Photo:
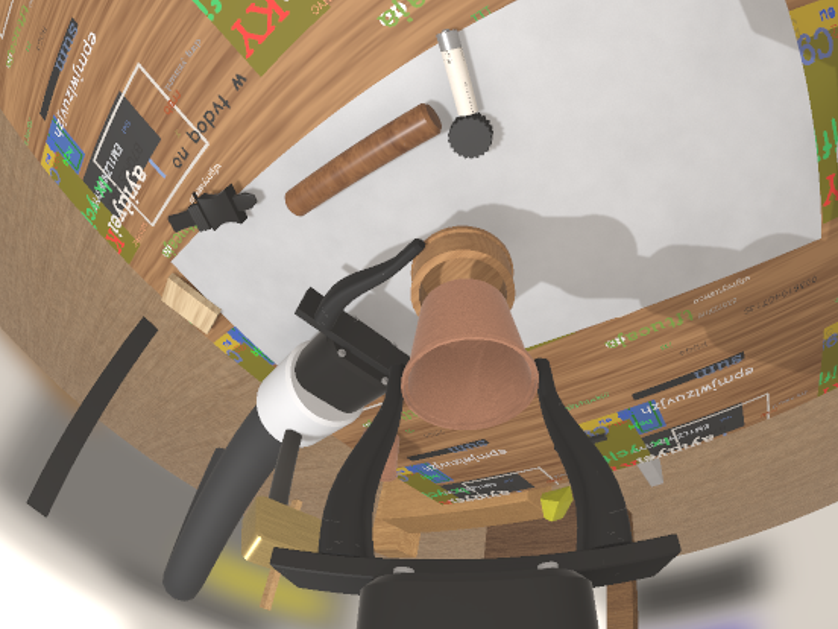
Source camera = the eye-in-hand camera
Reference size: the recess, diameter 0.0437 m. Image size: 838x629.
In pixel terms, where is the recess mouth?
(462, 296)
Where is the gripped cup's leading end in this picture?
(464, 315)
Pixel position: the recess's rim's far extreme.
(463, 330)
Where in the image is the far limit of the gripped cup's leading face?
(465, 348)
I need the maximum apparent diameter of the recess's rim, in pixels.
88
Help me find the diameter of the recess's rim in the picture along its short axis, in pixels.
72
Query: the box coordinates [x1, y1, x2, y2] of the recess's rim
[418, 258, 506, 330]
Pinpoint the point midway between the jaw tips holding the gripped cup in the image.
(469, 367)
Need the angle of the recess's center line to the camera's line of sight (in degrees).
35
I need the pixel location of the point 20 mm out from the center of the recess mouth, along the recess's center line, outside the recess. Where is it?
(463, 321)
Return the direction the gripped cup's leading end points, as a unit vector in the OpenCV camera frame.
[-0.03, -0.60, 0.80]
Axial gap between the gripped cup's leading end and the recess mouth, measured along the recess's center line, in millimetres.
20.4 mm
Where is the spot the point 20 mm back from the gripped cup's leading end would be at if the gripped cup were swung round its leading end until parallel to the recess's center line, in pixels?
(465, 345)
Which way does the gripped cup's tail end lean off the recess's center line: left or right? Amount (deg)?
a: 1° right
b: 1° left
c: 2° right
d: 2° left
c
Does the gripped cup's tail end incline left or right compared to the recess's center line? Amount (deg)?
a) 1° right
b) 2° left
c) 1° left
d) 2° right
d
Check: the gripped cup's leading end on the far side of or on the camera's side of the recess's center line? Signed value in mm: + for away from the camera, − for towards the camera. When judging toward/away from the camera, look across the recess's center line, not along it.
-3.4
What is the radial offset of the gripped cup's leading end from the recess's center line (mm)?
3.4
